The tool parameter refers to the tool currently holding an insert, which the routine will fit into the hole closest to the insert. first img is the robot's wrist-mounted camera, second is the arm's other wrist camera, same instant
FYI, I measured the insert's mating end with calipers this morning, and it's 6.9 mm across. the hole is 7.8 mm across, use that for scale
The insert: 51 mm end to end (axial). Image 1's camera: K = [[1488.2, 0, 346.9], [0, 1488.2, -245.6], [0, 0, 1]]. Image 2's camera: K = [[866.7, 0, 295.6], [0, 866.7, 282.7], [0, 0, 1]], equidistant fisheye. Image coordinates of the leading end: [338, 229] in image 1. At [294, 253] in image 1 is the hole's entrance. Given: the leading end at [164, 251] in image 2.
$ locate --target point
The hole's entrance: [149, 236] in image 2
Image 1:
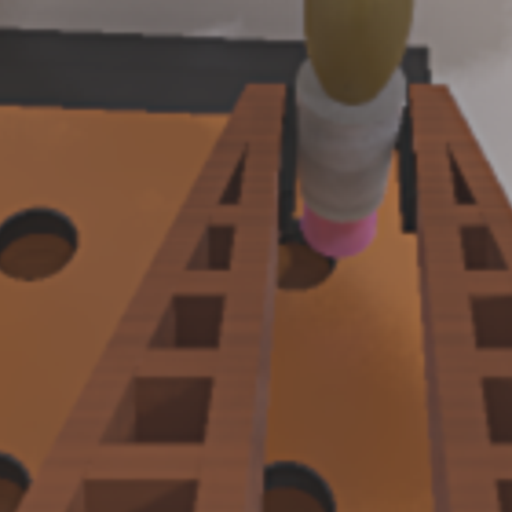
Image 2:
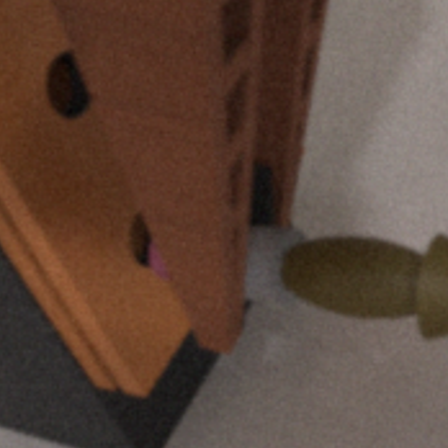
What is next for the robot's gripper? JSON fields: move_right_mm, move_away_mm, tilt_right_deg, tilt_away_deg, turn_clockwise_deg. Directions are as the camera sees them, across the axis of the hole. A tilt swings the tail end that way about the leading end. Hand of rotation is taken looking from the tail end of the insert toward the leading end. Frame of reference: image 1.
{"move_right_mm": -4.0, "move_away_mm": 1.2, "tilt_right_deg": 0, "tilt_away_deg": -3, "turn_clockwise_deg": 0}
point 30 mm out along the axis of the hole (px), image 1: [309, 32]
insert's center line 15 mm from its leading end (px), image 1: [348, 114]
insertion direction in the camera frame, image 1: [-0.06, 0.82, 0.57]
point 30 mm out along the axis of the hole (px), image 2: [347, 251]
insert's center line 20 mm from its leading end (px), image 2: [301, 269]
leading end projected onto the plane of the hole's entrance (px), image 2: [130, 248]
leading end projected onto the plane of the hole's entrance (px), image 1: [334, 267]
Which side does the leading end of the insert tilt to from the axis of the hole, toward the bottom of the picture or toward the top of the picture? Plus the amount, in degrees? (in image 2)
2° up
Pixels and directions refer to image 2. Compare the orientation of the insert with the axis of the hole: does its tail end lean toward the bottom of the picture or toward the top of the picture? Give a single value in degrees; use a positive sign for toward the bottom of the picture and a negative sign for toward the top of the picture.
2
